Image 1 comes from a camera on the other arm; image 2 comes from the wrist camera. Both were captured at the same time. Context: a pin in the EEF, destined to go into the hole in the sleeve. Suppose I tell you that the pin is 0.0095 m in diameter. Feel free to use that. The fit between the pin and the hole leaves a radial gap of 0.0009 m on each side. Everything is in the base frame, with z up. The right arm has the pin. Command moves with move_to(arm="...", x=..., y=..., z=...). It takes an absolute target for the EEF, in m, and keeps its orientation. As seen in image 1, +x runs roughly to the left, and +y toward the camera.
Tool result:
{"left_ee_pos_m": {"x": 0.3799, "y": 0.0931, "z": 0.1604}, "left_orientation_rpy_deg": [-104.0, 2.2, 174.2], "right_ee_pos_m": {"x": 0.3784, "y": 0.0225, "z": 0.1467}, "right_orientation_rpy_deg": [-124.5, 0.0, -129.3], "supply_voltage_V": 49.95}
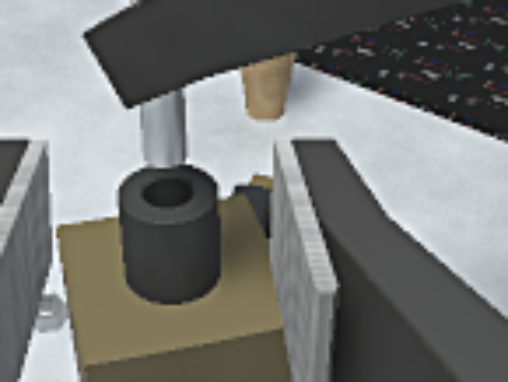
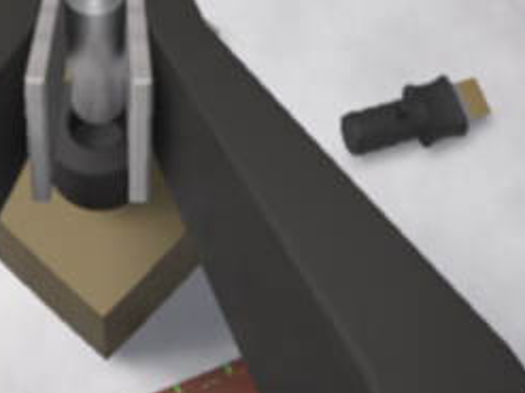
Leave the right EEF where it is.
move_to(arm="right", x=0.3784, y=0.0225, z=0.1467)
